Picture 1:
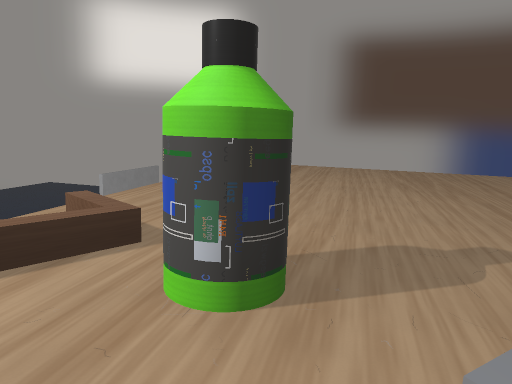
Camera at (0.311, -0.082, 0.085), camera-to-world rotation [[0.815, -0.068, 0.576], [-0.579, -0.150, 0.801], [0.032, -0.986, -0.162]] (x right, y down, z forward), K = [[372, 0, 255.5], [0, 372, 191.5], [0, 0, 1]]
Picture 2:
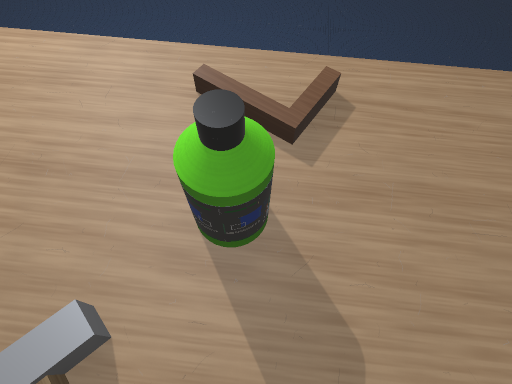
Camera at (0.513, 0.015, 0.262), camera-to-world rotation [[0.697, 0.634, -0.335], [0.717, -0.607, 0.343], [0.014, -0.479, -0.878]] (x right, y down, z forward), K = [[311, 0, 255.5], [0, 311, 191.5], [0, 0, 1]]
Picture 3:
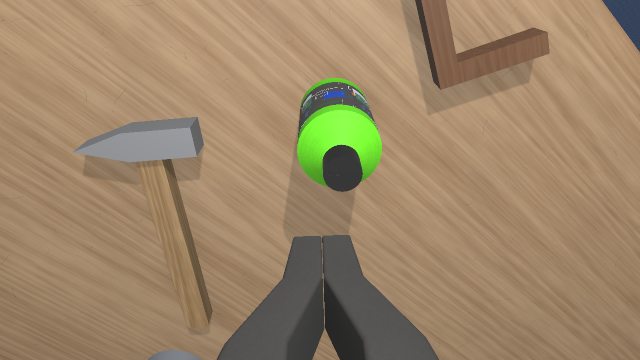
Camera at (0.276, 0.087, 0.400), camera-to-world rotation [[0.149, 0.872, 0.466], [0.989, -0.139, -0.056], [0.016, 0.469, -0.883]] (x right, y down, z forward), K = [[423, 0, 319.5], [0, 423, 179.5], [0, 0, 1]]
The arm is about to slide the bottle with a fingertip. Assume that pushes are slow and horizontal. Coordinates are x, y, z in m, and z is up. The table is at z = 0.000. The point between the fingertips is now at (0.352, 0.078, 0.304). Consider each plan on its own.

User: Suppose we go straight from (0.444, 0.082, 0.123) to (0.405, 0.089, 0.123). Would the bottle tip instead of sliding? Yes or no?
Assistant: Yes

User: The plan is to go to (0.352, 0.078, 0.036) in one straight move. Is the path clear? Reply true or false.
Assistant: true

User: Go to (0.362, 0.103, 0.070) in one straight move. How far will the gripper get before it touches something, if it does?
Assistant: All the way
